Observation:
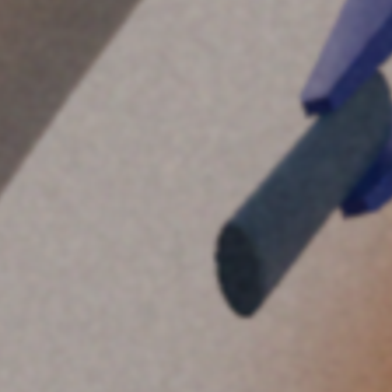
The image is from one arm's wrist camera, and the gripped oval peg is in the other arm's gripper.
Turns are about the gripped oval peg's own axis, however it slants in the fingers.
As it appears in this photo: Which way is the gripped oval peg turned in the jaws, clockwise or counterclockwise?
clockwise
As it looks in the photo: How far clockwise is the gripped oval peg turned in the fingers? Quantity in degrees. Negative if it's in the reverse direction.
+16
